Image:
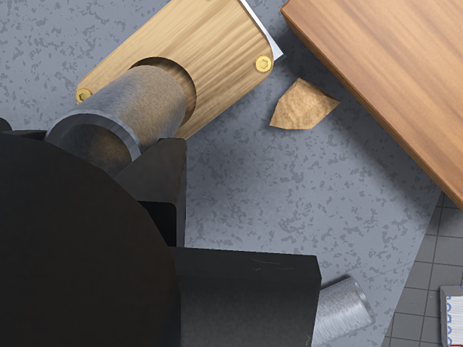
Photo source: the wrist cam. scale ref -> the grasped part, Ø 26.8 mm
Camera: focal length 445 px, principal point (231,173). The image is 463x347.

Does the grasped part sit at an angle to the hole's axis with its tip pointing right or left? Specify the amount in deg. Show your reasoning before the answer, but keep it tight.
Tip at (149,102)
50 mm back along its center line: (100,155)
If it were straight, that would be at (110,150)
The difference has a component of 10.6 px left
At about 3.83 px/mm, that's 10.6 / 3.83 = 2.8 mm
Its tail end leans asin(2.8 / 50) = 3° that way, so its tip points right
Answer: right, 3 degrees
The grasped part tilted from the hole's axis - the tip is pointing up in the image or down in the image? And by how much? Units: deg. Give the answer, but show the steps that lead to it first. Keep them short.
Tip at (149,102)
50 mm back along its center line: (100,155)
If it were straight, that would be at (110,150)
The difference has a component of 4.6 px down in the image
At about 3.65 px/mm, that's 4.6 / 3.65 = 1.3 mm
Its tail end leans asin(1.3 / 50) = 1° that way, so its tip points up in the image
Answer: up, 1 degree
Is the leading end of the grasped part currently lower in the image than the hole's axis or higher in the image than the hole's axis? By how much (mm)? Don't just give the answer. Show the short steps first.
Tip at (149,102), hole at (158,95)
Gap along the axis ≈ 11.8 mm
Pushed straight in, it lands at (155,95)
Its miss has a component of 0.7 px up in the image
Scale that way ≈ 2.57 px/mm
Offset = 0.7 / 2.57 = 0.3 mm
Answer: higher, 0.3 mm
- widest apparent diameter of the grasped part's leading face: 76 px
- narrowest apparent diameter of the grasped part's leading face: 68 px
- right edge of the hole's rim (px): (196,96)
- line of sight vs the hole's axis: 17 degrees
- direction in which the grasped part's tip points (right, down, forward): [0.09, -0.42, 0.91]
